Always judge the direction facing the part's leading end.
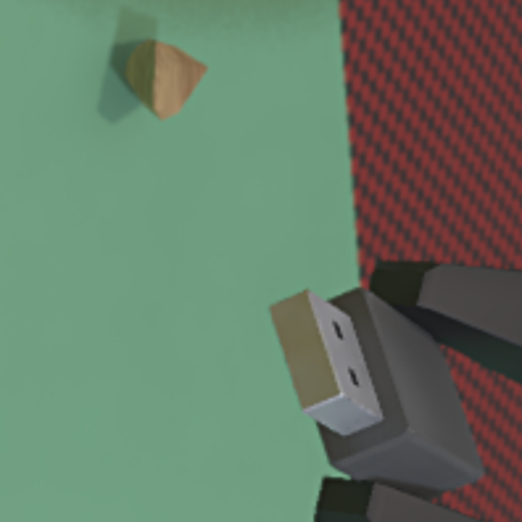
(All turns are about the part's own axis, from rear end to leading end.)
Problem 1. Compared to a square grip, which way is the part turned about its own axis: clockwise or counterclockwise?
counterclockwise
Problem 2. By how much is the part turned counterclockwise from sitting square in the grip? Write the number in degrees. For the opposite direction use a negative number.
+31
